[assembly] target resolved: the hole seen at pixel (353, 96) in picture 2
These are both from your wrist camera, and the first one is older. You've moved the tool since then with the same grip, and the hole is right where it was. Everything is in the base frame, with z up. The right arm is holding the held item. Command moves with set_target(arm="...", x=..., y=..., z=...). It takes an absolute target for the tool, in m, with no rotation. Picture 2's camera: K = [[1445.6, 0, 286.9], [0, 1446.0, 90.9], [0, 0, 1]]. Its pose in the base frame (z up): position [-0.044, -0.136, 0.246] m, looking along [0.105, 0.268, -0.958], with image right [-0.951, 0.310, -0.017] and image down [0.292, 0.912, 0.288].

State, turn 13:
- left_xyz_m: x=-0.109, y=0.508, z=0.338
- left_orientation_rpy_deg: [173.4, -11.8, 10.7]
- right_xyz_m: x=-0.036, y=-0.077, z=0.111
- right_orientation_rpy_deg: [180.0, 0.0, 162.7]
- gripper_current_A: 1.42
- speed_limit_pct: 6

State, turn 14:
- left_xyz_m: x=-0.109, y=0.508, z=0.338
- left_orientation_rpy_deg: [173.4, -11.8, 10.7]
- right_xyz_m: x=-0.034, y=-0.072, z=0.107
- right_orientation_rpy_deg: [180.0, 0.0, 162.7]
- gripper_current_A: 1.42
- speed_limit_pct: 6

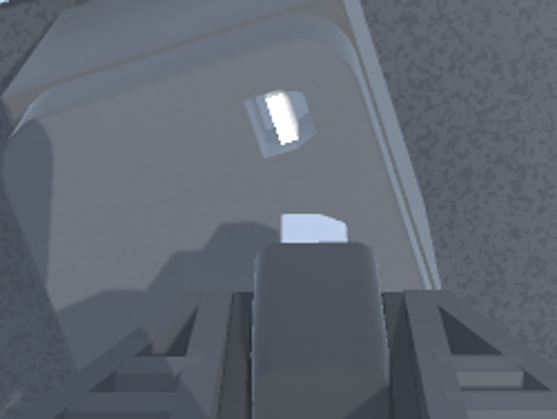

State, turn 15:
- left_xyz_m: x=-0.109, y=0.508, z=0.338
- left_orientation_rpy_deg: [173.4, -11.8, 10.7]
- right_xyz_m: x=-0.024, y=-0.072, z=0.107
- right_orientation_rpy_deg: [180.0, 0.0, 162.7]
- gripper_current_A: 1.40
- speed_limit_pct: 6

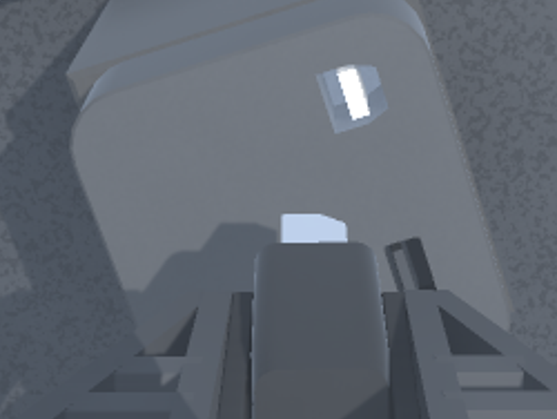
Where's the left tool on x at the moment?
-0.109 m

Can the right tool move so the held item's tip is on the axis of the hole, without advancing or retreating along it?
set_target(arm="right", x=-0.032, y=-0.081, z=0.107)

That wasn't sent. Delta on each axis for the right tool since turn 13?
x=0.012, y=0.005, z=-0.004
